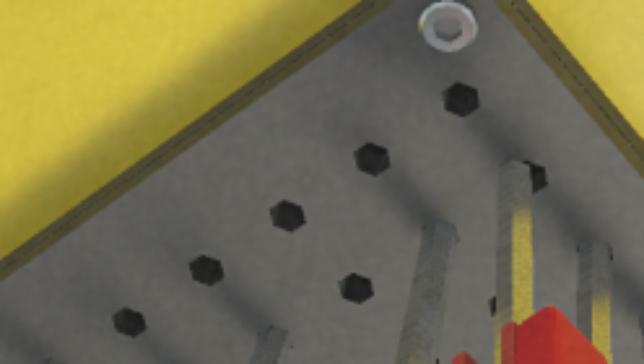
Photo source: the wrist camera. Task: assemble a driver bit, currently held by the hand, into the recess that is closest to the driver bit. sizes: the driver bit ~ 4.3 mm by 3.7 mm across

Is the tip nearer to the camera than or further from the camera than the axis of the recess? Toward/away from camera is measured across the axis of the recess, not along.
Nearer

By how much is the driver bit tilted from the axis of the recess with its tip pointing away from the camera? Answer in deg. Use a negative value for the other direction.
-3

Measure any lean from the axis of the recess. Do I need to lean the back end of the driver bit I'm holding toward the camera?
Yes.

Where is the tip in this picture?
(515, 174)

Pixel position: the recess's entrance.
(529, 177)

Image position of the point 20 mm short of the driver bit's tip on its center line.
(515, 292)

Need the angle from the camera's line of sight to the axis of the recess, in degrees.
33 deg

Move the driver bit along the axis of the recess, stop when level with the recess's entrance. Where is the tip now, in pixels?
(516, 164)

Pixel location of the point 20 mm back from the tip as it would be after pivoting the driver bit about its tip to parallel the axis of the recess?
(503, 283)
